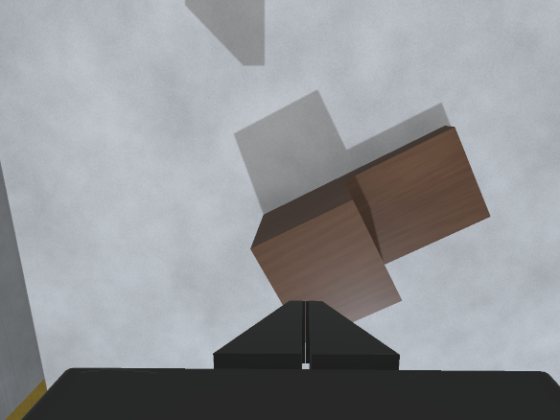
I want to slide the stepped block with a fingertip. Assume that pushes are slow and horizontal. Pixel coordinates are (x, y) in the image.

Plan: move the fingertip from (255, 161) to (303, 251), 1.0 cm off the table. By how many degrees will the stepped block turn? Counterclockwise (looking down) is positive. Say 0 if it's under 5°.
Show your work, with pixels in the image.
In the image, it goes mostly down.
The center of mass is at (347, 237). Projected to the push's height, it's at (345, 230).
The push's line passes left of the center of mass.
Pushing down, left of the center of mass, turns it counterclockwise.
Answer: 37
